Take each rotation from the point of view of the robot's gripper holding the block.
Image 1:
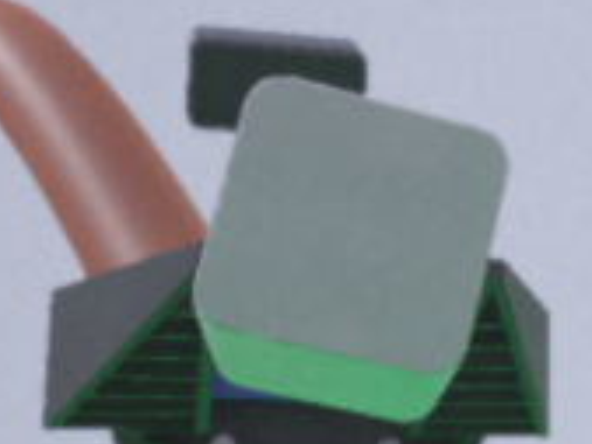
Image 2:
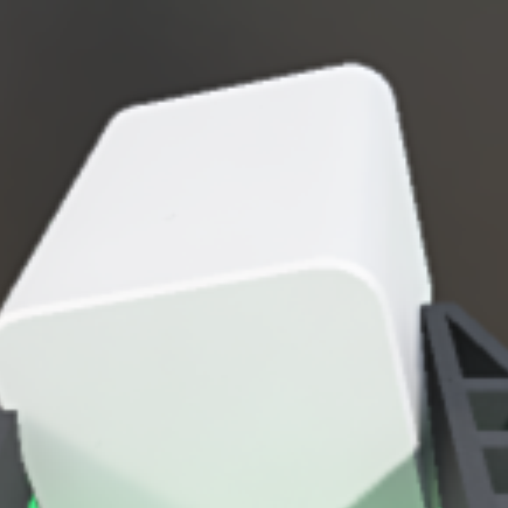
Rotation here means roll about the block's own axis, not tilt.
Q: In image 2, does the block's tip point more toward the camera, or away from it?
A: away
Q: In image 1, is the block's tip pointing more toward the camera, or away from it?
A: toward
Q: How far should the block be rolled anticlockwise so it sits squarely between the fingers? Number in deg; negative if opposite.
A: -12.1
